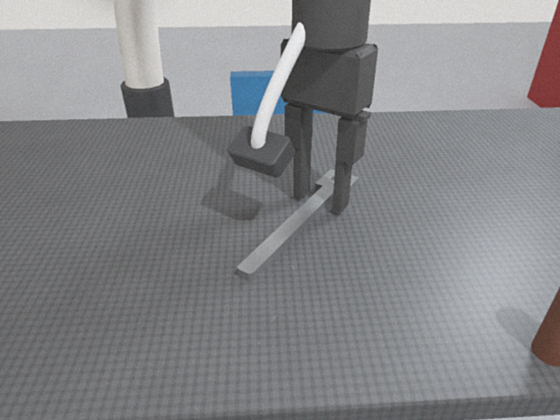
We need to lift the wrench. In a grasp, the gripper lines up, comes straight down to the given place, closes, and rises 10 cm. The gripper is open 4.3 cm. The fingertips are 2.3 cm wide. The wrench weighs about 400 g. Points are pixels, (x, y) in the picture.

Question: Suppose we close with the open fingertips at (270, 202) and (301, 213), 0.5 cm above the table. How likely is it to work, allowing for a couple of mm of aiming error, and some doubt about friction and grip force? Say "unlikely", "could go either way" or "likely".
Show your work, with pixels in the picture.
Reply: Way in: a finger hits the wrench at (298, 213).
Answer: unlikely
